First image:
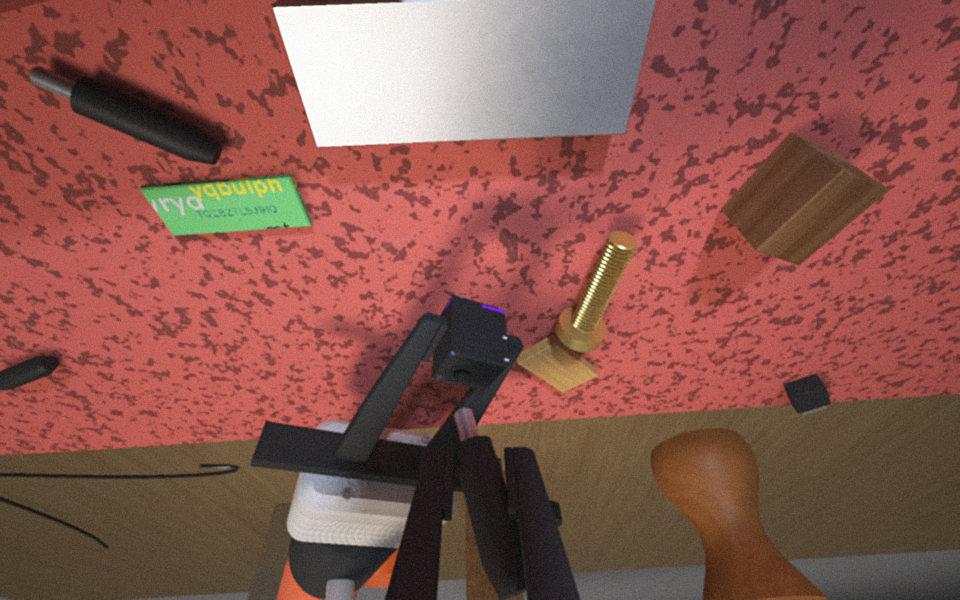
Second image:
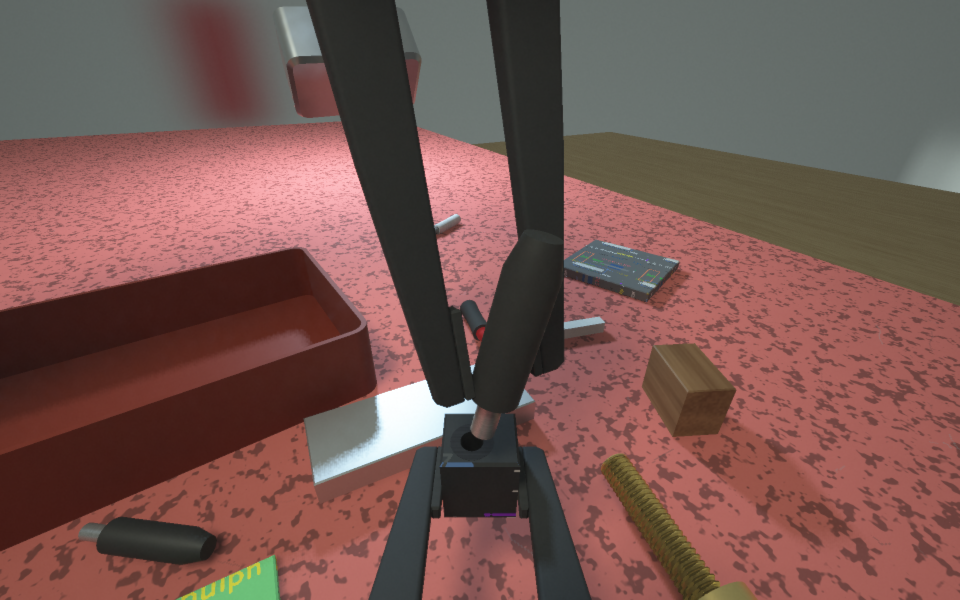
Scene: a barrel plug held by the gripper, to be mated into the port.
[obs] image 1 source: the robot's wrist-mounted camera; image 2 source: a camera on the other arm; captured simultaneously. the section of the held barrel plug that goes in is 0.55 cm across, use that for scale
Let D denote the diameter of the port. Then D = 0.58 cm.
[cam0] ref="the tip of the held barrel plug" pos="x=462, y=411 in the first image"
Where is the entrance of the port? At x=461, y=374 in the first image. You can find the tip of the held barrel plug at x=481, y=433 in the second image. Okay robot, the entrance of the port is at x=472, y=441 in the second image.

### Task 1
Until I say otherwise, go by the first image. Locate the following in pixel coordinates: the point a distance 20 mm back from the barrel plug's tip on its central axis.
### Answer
x=481, y=477

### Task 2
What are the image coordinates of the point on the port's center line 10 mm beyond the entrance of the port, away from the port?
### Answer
x=461, y=404

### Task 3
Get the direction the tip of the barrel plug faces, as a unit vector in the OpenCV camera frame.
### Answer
[-0.28, -0.70, 0.66]

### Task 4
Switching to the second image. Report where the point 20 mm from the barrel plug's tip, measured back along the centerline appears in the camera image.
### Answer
x=504, y=360

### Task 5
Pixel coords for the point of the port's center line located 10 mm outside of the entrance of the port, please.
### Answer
x=471, y=413

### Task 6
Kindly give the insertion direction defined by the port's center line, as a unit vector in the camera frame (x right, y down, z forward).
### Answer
[0.00, 0.84, 0.55]

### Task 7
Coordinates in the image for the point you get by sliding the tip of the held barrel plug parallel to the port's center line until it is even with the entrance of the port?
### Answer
x=481, y=459

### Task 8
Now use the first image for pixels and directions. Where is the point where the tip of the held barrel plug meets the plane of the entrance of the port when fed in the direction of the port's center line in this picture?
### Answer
x=462, y=383

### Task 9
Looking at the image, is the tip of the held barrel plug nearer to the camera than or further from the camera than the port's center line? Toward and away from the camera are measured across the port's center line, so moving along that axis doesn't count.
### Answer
further

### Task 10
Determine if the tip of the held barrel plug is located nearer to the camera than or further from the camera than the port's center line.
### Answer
further

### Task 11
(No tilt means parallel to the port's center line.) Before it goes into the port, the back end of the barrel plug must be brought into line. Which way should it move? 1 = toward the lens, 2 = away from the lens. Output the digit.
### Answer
2

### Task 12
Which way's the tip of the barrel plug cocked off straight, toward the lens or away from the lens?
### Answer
Away

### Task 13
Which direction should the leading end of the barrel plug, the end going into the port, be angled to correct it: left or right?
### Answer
right

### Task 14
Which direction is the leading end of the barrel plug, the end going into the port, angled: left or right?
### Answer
left
